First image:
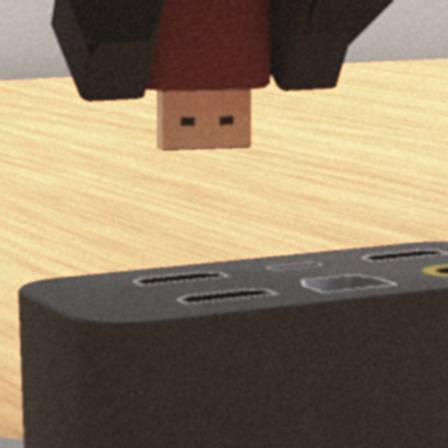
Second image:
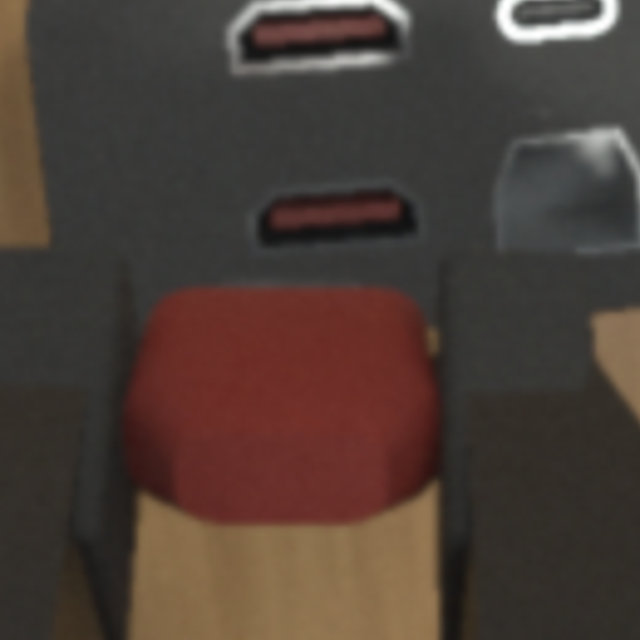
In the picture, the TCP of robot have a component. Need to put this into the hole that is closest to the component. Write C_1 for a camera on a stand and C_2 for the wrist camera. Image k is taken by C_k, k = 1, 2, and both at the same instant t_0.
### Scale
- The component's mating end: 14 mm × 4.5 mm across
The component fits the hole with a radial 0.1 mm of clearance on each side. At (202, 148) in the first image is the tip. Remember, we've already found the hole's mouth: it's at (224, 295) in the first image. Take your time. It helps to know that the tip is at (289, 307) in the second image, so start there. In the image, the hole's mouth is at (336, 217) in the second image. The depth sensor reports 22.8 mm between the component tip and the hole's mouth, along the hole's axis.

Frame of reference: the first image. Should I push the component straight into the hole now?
Not yet. Turn the component 5° counterclockwise, as seen from its back end. Move the component 3 mm right and 1 mm away from the camera. Then push it straight in.

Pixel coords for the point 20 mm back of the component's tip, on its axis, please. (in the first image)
(201, 12)

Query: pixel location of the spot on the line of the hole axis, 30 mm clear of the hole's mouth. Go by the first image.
(221, 98)

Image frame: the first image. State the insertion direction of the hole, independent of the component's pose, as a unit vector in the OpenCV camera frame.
[0.00, 0.98, 0.21]

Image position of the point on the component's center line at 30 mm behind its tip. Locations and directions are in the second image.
(281, 471)

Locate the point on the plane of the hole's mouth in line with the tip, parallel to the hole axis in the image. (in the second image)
(298, 219)

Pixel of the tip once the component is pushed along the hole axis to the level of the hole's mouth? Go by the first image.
(204, 298)
